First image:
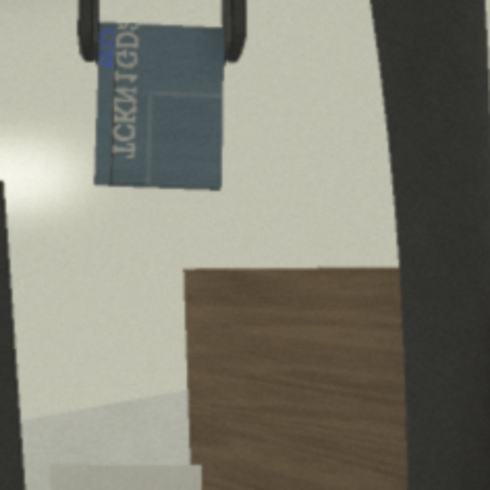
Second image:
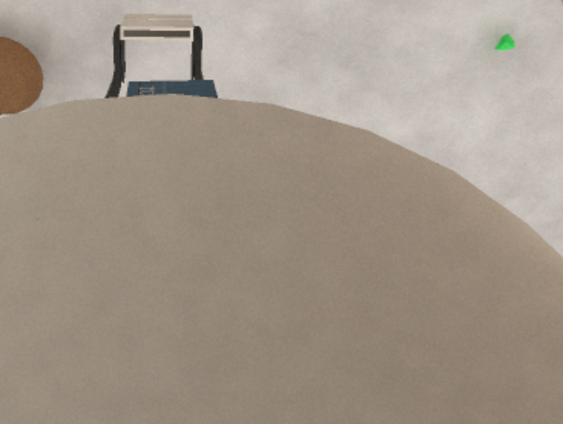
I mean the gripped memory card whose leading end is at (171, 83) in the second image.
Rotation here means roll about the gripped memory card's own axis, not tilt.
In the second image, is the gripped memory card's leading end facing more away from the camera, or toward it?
Away
